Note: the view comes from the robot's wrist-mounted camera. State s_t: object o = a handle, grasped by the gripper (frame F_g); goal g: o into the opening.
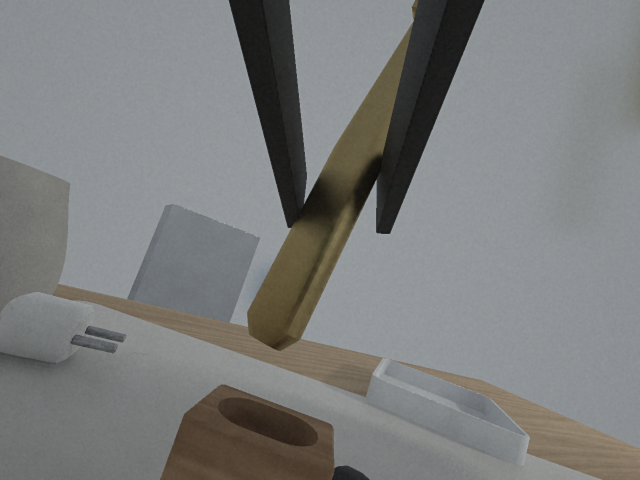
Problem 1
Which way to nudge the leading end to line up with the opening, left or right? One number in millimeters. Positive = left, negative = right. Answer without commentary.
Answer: -5.7

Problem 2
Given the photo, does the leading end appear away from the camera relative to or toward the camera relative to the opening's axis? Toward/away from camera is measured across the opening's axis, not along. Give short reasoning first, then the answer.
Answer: Leading end at (264, 342), opening at (268, 419)
Gap along the axis ≈ 10.7 mm
Pushed straight in, it lands at (248, 390)
Its miss has a component of 21.1 px away from the camera
Scale that way ≈ 1.89 px/mm
Offset = 21.1 / 1.89 = 11.2 mm
Answer: Away

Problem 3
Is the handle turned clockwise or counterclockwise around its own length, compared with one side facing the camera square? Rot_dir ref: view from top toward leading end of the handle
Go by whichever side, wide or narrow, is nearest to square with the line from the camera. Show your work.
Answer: Across its leading end, its midline runs from (250, 334) to (279, 351)
Square to the camera, that would run from (247, 333) to (281, 351)
So it's rolled about 30° clockwise
Answer: Clockwise

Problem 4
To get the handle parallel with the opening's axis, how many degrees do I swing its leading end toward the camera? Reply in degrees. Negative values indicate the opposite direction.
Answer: -5

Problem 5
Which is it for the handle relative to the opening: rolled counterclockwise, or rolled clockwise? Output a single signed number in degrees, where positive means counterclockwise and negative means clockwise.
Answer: -23

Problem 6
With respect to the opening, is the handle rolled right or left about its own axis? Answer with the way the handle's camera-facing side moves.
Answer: Left

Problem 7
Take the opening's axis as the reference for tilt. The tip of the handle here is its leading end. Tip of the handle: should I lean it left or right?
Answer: Right.

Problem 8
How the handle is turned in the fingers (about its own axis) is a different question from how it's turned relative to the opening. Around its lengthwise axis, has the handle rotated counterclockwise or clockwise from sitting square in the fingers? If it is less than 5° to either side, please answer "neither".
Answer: Clockwise
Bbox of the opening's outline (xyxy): [218, 397, 317, 446]
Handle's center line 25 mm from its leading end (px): (313, 244)
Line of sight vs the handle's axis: 84°
